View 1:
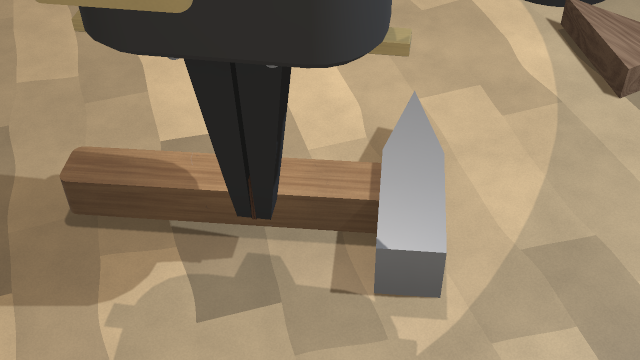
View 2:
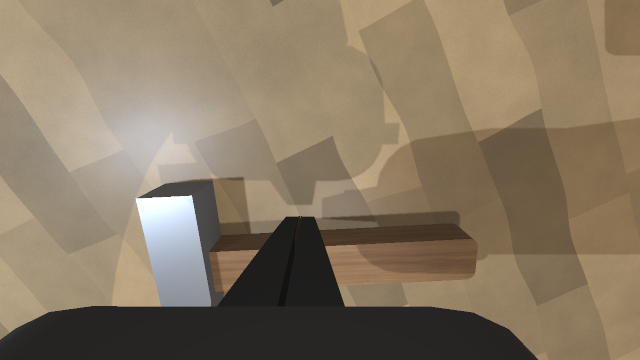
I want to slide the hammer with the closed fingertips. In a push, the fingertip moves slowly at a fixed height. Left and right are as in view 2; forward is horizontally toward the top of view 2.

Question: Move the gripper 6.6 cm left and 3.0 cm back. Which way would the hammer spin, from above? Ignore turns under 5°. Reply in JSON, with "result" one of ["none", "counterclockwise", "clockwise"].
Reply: {"result": "none"}

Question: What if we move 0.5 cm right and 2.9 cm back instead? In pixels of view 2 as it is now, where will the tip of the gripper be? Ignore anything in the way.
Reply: (310, 274)

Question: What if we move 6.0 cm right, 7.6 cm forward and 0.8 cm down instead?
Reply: (419, 78)

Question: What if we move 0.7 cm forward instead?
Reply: (300, 214)

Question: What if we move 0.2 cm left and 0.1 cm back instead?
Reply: (296, 228)

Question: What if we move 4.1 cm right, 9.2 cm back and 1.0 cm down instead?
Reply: (366, 349)
